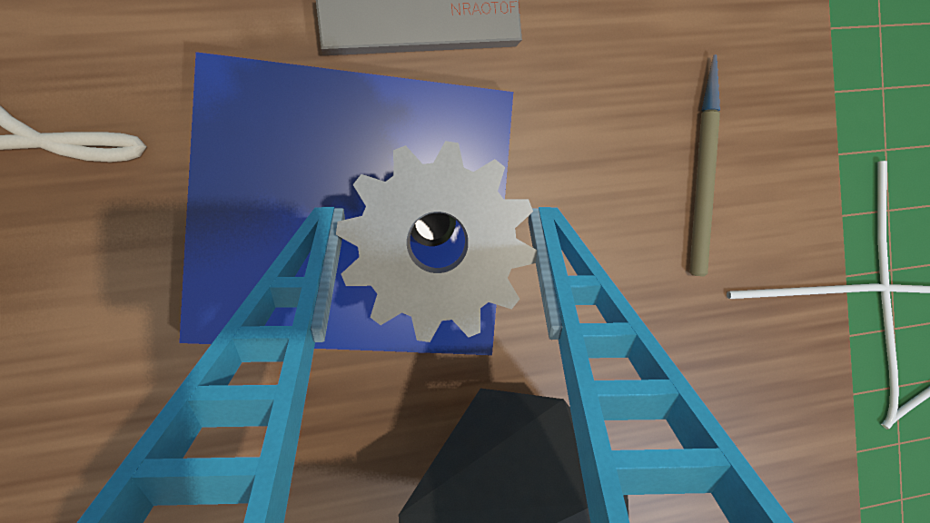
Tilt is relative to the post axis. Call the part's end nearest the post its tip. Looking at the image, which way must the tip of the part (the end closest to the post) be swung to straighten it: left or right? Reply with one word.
left

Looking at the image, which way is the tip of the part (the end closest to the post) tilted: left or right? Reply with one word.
right

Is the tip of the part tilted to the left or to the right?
The tip is tilted to the right.

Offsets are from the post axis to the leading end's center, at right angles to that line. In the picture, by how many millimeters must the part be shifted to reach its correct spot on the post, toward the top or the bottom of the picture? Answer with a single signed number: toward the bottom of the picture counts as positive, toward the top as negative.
-4.7 mm

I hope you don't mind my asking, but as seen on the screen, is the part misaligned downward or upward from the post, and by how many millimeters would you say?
Downward, 4.7 mm

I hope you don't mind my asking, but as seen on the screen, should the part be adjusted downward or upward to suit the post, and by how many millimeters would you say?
Upward, 4.7 mm
